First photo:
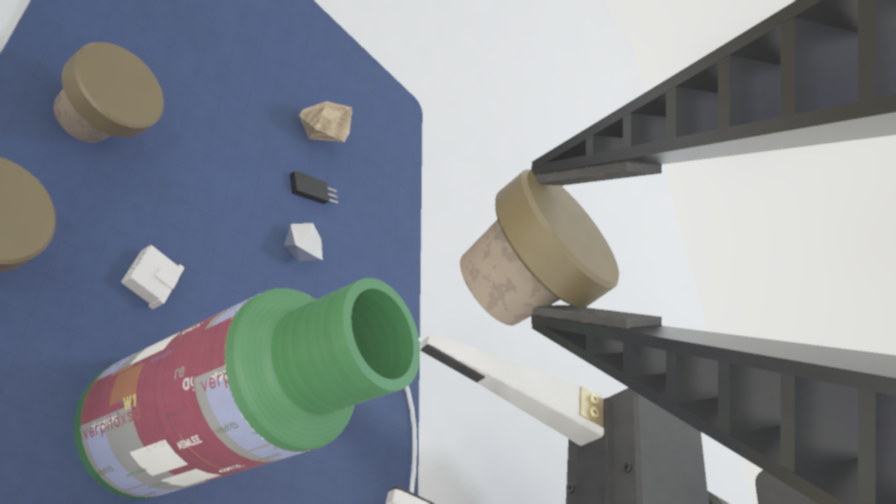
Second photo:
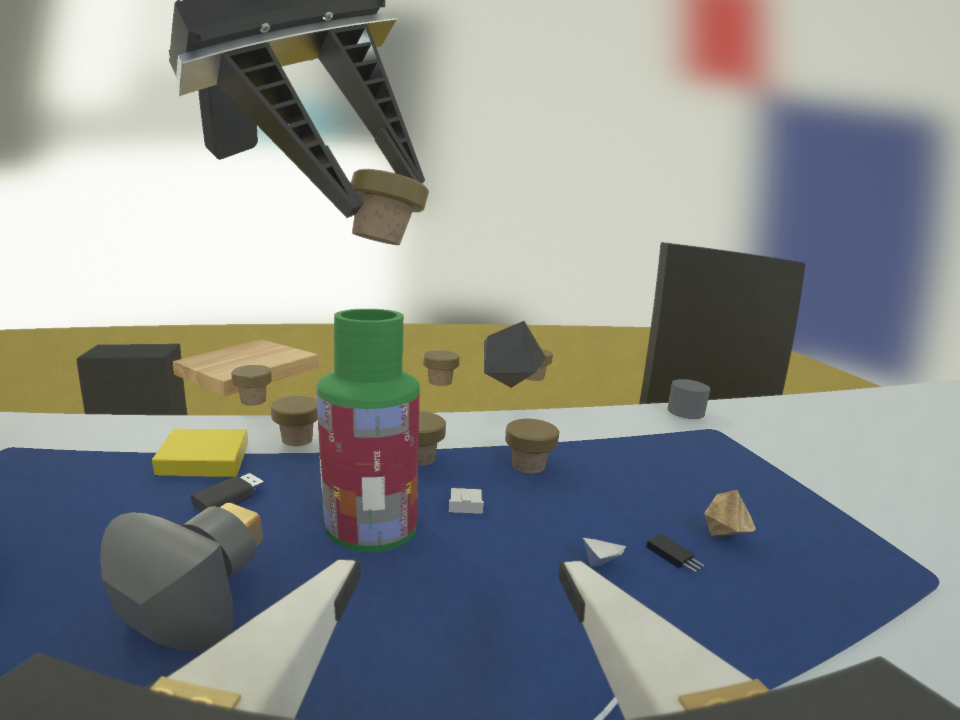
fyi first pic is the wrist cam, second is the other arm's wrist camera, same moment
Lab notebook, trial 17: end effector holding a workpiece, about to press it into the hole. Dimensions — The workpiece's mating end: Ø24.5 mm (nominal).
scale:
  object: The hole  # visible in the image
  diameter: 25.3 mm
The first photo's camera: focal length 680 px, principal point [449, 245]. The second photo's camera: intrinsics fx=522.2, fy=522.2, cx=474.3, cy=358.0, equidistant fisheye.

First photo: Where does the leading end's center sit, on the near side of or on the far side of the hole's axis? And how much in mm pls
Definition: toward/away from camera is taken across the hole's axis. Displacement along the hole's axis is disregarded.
far side, 2 mm
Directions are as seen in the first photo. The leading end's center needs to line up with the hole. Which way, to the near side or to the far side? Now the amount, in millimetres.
near side, 2 mm
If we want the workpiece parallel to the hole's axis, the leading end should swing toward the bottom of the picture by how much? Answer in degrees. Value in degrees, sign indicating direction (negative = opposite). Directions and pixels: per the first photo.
-15
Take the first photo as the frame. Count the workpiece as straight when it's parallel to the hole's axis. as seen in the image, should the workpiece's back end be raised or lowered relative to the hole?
it should be lowered.
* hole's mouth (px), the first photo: [383, 333]
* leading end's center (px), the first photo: [490, 288]
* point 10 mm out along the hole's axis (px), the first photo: [412, 321]
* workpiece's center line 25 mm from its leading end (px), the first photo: [568, 228]
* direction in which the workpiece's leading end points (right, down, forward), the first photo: [-0.70, 0.58, 0.42]
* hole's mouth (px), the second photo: [368, 314]
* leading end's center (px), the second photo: [375, 239]
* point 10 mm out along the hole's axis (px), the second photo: [369, 292]
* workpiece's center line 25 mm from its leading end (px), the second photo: [390, 184]
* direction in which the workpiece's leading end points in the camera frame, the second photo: [-0.24, 0.97, 0.09]
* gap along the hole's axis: 34 mm
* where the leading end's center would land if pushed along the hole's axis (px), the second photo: [373, 315]
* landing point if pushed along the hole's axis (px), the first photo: [387, 328]
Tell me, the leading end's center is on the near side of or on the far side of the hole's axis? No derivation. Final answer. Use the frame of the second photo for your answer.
near side
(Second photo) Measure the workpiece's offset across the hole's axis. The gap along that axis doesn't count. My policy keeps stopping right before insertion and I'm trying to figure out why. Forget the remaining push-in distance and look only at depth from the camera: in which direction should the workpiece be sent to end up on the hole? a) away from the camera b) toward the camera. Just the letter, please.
a
